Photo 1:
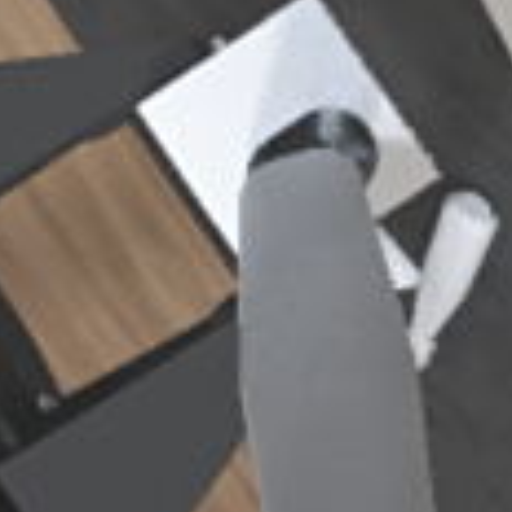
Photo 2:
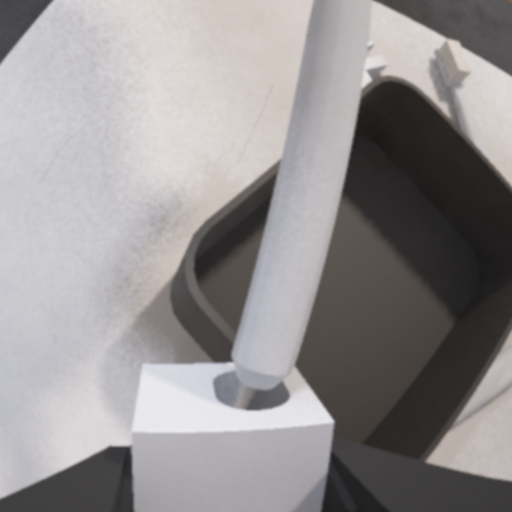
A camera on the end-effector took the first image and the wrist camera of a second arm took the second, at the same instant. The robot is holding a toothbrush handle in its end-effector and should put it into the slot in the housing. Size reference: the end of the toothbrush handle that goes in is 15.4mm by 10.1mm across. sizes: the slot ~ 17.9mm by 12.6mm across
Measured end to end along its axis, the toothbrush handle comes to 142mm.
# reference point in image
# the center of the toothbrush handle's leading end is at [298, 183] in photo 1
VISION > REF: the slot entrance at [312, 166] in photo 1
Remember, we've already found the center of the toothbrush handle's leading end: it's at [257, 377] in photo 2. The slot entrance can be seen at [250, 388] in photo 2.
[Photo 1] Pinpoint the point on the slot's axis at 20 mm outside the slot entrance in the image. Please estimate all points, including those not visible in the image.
[305, 181]
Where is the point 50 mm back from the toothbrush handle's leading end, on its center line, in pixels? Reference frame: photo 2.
[330, 80]
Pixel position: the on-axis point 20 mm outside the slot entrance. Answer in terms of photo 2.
[253, 276]
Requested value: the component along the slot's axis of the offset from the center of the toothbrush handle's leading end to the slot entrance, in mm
3.0 mm
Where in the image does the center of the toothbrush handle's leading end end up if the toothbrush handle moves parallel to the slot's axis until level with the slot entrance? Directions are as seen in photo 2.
[256, 393]
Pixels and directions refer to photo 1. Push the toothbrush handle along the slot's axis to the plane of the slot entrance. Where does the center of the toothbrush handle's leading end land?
[300, 181]
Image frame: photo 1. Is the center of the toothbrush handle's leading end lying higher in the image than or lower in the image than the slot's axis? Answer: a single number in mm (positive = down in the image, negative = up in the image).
1.9
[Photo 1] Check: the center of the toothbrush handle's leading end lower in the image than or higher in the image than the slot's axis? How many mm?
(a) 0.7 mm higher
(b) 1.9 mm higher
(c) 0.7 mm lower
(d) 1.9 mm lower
d
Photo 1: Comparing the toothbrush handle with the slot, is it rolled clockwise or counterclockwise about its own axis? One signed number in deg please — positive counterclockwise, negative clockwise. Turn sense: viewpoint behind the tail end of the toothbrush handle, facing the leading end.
-16.5
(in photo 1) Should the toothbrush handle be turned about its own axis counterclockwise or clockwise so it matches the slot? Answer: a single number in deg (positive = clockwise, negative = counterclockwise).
-16.5
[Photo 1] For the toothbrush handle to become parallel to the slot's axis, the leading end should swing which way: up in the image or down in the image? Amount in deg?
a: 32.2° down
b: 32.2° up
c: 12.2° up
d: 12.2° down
d
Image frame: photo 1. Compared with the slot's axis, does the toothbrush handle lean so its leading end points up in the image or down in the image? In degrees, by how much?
Up, 12.2°
